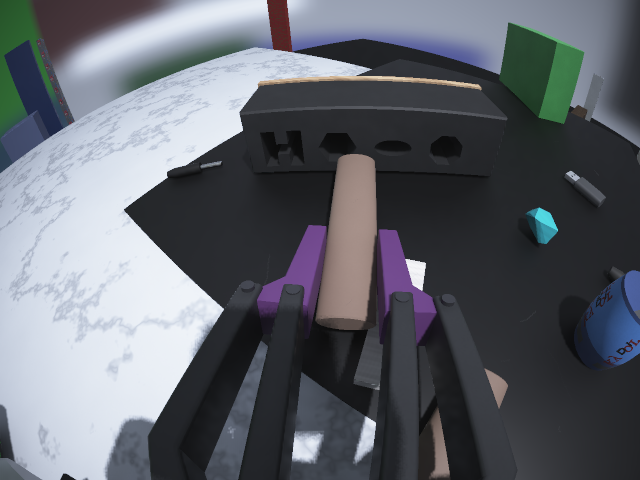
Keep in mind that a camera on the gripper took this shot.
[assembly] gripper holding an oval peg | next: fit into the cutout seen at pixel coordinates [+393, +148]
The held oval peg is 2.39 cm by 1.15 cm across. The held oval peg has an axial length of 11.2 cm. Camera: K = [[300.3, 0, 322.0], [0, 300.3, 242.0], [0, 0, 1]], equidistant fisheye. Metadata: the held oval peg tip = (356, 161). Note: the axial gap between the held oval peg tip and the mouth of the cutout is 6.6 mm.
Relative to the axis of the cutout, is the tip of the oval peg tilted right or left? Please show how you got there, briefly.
Tip at (356, 161)
50 mm back along its center line: (353, 213)
If it were straight, that would be at (357, 213)
The difference has a component of 4.1 px left
At about 1.93 px/mm, that's 4.1 / 1.93 = 2.1 mm
Its rear end leans asin(2.1 / 50) = 2° that way, so its tip points right
Final answer: Right
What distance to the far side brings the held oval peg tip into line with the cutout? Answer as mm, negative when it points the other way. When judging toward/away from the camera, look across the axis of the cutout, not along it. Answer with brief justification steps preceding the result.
Tip at (356, 161), cutout at (393, 148)
Gap along the axis ≈ 6.6 mm
Pushed straight in, it lands at (356, 155)
Its miss has a component of 3.5 px to the far side
Scale that way ≈ 1.3 px/mm
Offset = 3.5 / 1.3 = 2.7 mm
Final answer: -2.7
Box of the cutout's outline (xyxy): [374, 140, 411, 155]
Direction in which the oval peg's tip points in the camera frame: [0.11, -0.75, 0.66]
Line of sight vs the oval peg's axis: 33 degrees
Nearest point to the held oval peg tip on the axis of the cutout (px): (394, 153)
